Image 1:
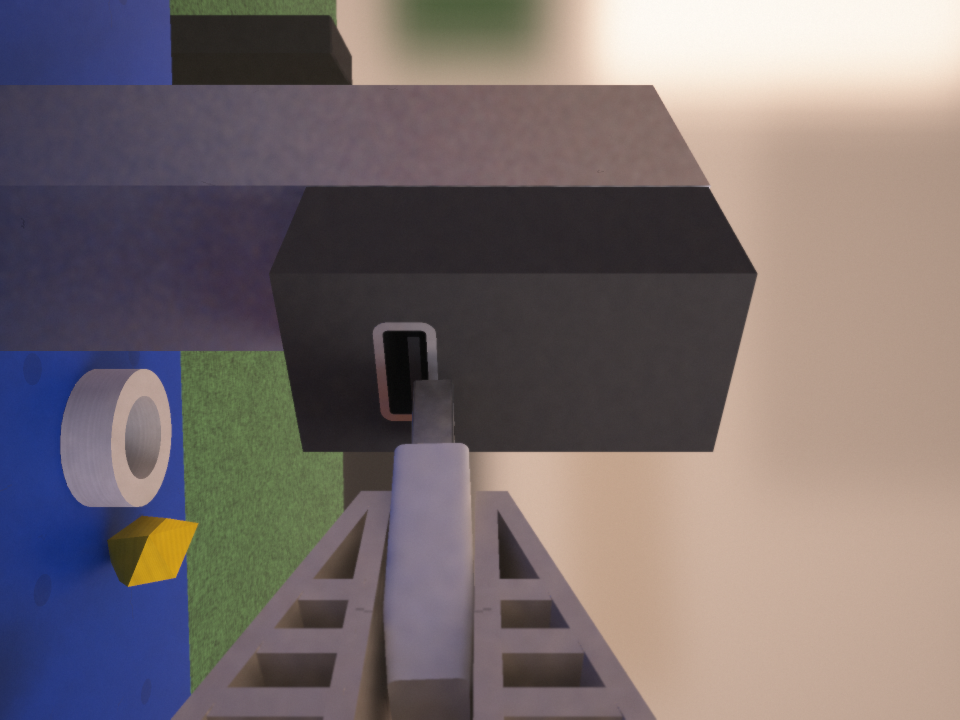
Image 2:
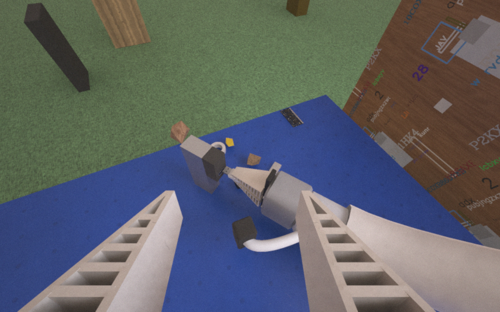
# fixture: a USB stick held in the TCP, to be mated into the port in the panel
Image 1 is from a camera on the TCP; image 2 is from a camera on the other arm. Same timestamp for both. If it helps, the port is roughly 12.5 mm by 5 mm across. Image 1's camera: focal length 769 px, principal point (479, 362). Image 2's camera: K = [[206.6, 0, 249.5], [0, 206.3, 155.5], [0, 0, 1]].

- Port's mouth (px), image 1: (407, 374)
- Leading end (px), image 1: (435, 418)
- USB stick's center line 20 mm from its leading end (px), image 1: (433, 553)
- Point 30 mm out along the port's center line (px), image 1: (381, 586)
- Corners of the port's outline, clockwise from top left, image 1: (382, 330), (426, 330), (430, 414), (389, 414)
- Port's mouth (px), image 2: (221, 171)
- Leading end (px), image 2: (224, 169)
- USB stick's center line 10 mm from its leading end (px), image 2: (229, 172)
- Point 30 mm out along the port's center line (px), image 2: (237, 180)
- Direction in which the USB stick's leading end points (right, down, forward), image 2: [-0.86, -0.42, 0.30]
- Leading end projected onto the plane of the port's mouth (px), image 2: (223, 168)
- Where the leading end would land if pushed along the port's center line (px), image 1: (436, 403)
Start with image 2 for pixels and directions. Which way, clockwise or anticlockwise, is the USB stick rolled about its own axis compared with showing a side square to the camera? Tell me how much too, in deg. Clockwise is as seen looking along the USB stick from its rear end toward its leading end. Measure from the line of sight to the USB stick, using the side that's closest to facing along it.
Hard to tell from this view: probably between 51° clockwise and 12° anticlockwise. I'd look again from closer, or from another side.
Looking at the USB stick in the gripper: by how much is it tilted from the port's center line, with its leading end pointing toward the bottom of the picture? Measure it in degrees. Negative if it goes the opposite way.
1
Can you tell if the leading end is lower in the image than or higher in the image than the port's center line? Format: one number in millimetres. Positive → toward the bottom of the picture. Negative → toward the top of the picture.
-5.5
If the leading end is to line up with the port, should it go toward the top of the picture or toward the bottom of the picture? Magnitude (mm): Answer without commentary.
5.5 mm down
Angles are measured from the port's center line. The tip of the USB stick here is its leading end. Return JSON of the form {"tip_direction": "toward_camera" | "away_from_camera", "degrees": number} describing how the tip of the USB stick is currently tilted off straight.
{"tip_direction": "away_from_camera", "degrees": 2}
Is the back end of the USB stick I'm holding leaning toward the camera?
Yes.
